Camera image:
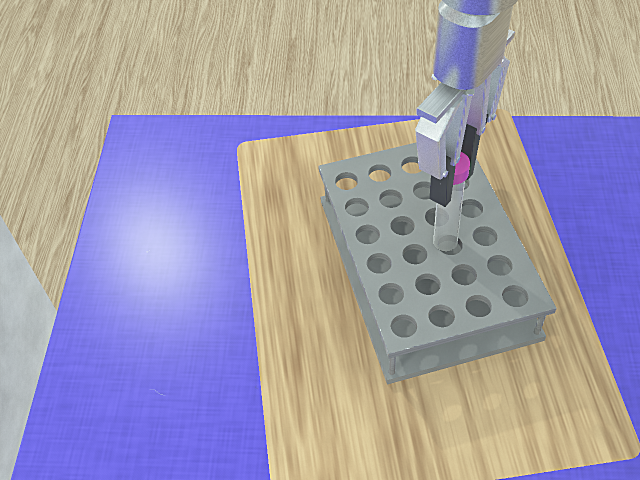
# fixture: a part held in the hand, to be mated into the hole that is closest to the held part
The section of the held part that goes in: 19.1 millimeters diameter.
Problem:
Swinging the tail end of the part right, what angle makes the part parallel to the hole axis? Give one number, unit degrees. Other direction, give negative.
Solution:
1
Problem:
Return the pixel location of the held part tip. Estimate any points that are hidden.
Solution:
(445, 242)
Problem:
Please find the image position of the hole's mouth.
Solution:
(450, 245)
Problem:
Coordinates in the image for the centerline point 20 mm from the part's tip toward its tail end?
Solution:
(446, 227)
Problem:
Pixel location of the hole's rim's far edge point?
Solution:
(451, 235)
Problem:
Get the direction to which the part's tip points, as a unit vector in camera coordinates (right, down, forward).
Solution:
[0.06, 0.58, 0.81]
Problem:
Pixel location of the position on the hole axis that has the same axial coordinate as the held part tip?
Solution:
(450, 244)
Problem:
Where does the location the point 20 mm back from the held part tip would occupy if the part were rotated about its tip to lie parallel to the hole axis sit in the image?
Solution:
(447, 226)
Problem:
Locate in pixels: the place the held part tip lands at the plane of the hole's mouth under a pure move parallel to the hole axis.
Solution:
(445, 242)
